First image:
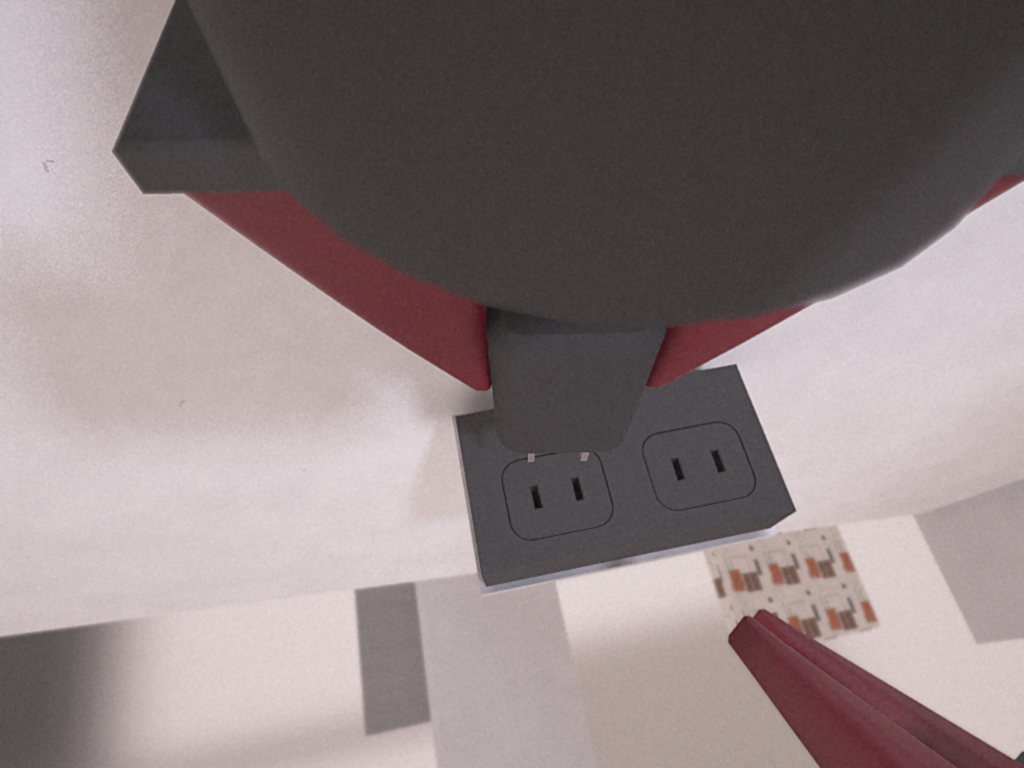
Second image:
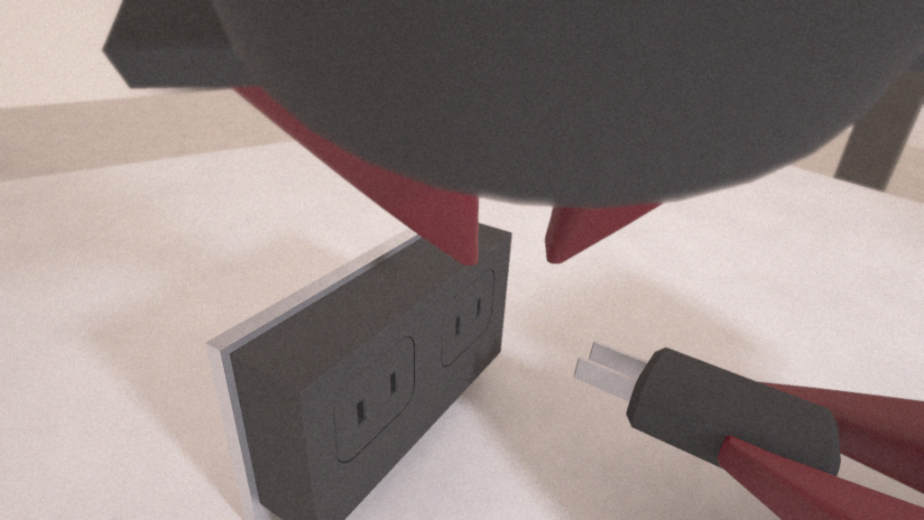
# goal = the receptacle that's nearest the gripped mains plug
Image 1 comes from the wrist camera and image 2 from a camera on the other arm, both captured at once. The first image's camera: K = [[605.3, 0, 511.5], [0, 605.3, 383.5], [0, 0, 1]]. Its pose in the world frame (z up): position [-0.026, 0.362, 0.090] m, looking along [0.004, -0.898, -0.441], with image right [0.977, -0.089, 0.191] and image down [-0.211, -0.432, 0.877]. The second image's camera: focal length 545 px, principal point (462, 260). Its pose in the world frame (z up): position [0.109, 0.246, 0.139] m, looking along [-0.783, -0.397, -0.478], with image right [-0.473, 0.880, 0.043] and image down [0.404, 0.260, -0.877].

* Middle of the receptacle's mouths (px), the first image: (556, 492)
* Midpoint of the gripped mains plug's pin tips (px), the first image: (556, 449)
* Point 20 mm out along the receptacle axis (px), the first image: (559, 471)
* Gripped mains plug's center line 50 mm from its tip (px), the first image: (570, 341)
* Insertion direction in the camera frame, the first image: [0.02, 0.45, 0.90]
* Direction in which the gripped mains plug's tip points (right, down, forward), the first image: [0.02, 0.47, 0.88]
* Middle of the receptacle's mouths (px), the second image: (469, 317)
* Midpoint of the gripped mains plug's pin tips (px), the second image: (584, 358)
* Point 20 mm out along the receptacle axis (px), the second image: (526, 339)
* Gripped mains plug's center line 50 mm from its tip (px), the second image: (775, 437)
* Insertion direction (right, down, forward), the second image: [-0.85, -0.29, 0.45]
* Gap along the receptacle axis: 37.6 mm
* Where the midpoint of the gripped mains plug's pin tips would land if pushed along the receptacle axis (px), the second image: (471, 314)
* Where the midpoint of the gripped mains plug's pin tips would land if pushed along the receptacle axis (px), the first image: (551, 493)

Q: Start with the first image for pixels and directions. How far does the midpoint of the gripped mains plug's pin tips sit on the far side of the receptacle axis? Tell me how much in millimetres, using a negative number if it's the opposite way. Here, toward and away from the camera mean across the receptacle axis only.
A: -0.6

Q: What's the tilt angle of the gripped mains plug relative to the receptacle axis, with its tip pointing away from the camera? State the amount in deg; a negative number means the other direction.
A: -1

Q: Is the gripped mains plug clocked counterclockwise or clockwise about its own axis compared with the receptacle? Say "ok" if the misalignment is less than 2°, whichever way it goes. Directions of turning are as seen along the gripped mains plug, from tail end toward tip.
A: Clockwise

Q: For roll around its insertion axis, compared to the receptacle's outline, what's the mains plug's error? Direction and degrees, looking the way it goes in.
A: Clockwise 10°

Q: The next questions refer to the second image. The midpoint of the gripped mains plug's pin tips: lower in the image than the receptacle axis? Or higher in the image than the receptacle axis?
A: Higher

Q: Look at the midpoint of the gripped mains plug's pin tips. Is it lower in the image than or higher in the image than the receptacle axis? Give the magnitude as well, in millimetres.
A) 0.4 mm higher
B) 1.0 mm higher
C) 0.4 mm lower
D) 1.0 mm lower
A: B
